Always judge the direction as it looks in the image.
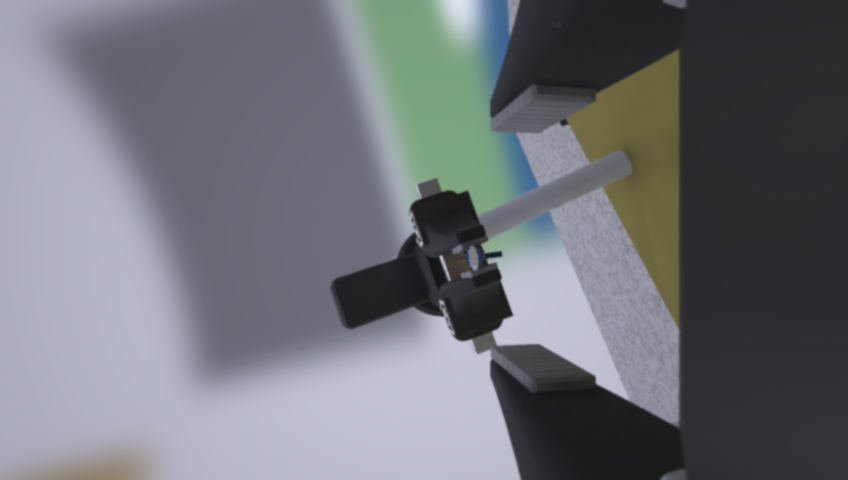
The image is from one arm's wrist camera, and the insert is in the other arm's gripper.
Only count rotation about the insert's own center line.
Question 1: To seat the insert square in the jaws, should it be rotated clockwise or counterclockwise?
counterclockwise
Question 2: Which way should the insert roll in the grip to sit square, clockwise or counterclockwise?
counterclockwise
